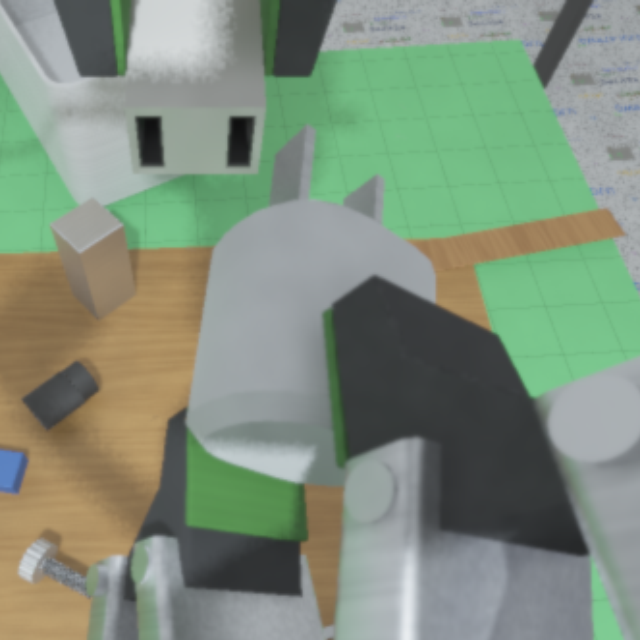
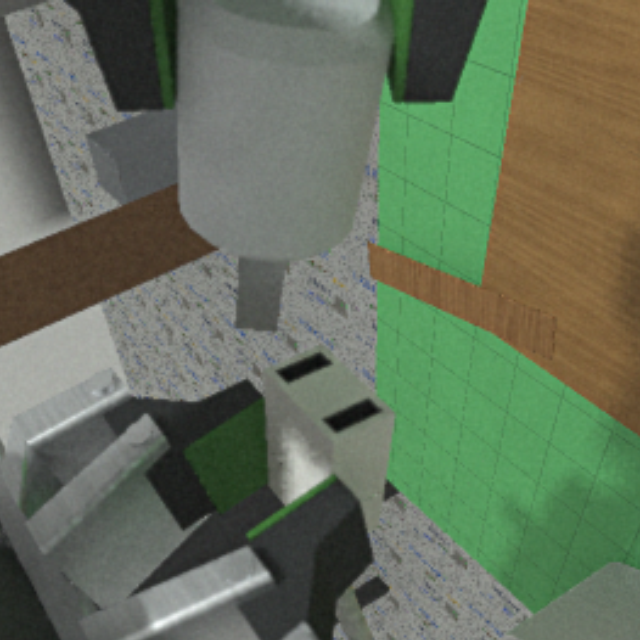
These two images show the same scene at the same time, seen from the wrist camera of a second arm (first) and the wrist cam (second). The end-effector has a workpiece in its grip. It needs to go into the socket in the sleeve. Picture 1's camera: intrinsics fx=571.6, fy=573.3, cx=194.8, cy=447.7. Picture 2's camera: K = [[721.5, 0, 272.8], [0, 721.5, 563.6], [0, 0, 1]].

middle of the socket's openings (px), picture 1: [195, 142]
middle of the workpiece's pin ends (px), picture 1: [330, 164]
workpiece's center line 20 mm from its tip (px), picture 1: [319, 292]
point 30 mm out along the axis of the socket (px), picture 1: [195, 324]
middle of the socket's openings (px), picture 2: [327, 390]
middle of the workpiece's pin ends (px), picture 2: [256, 300]
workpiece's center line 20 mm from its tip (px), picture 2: [269, 175]
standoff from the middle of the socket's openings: 5 mm
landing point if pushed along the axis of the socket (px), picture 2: [257, 328]
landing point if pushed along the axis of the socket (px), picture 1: [327, 136]
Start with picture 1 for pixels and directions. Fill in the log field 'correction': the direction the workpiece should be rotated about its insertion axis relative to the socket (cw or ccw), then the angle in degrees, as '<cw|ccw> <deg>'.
ccw 32
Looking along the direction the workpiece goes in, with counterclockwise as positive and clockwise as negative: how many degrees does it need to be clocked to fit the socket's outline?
32°
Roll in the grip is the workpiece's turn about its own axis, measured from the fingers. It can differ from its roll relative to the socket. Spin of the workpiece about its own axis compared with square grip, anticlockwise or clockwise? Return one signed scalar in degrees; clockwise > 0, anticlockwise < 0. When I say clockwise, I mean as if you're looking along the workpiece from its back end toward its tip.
0
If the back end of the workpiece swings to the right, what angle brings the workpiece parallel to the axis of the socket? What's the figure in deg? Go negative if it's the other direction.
9
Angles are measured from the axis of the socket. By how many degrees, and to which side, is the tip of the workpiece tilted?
9° to the right
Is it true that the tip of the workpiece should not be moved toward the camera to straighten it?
Yes
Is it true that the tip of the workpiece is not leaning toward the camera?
No
